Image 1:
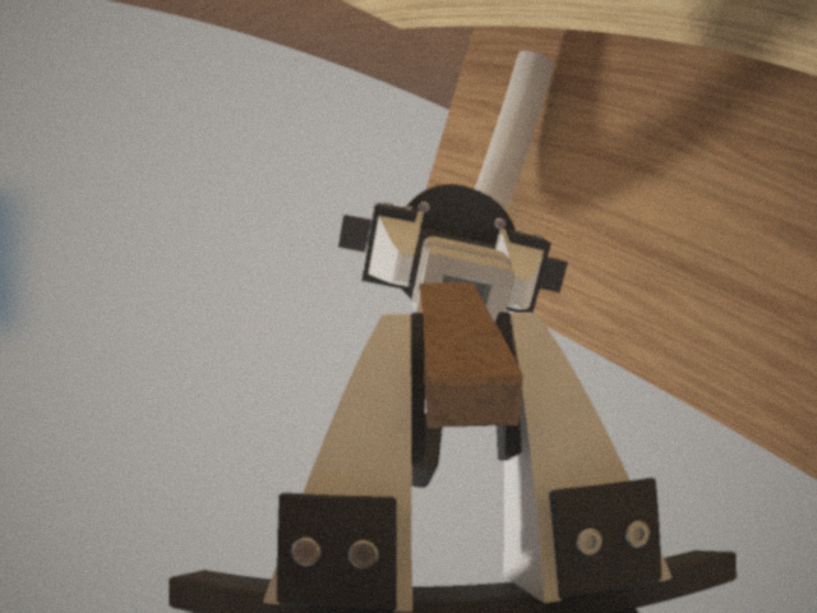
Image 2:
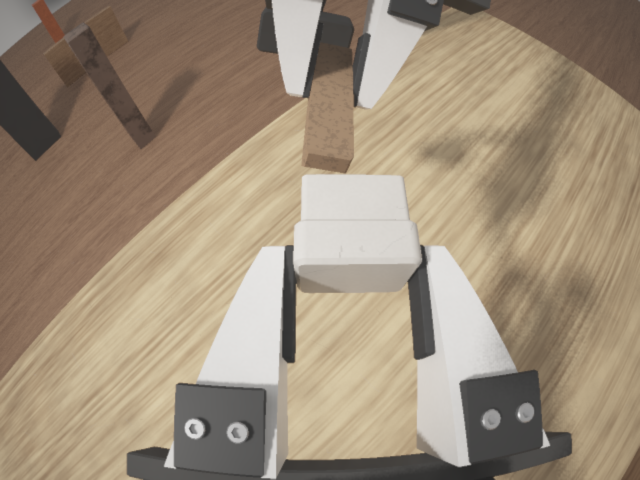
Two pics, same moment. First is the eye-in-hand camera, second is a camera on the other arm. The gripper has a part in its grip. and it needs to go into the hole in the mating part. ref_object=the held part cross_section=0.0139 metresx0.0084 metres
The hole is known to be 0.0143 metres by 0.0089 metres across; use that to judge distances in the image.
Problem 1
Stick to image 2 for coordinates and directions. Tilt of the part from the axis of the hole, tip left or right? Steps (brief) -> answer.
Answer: Tip at (326, 163)
50 mm back along its center line: (331, 62)
If it were straight, that would be at (324, 61)
The difference has a component of 7.4 px right
At about 2.65 px/mm, that's 7.4 / 2.65 = 2.8 mm
Its rear end leans asin(2.8 / 50) = 3° that way, so its tip points left
=> Left
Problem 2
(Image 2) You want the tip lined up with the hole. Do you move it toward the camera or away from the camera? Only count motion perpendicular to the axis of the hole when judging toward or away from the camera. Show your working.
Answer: Image 2: tip at (326, 163), hole at (350, 195)
Image 1: tip at (445, 297), hole at (464, 294)
Let g be the gap along the axis, d the offset away from image 2's camera, and s the offset to the right in image 2
s ≈ -6.2 mm
In image 2 it looks 9.7 mm out along the axis: 0.84 g - 0.53 d - 0.02 s = 9.7
In image 1 it looks -0.5 mm out along the axis: 0.27 g - 0.83 d + 0.49 s = -0.5
Solving: g = 11.9 mm, d = 0.8 mm
=> Toward
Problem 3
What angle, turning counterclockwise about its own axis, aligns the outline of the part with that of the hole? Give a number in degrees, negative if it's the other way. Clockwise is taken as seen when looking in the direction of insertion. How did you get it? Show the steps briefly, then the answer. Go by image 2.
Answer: Across its tip, its midline runs from (306, 160) to (347, 167)
Matched to the hole, that would run from (306, 162) to (347, 164)
So it's rolled about 11° counterclockwise
=> -11
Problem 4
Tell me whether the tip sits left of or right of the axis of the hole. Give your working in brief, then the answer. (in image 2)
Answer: Tip at (326, 163), hole at (350, 195)
Gap along the axis ≈ 11.8 mm
Pushed straight in, it lands at (327, 197)
Its miss has a component of 23.0 px left
Scale that way ≈ 3.69 px/mm
Offset = 23.0 / 3.69 = 6.2 mm
=> Left
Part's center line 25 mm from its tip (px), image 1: (454, 330)
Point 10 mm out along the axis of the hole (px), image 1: (467, 304)
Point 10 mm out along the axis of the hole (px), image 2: (348, 166)
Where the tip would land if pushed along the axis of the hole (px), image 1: (444, 286)
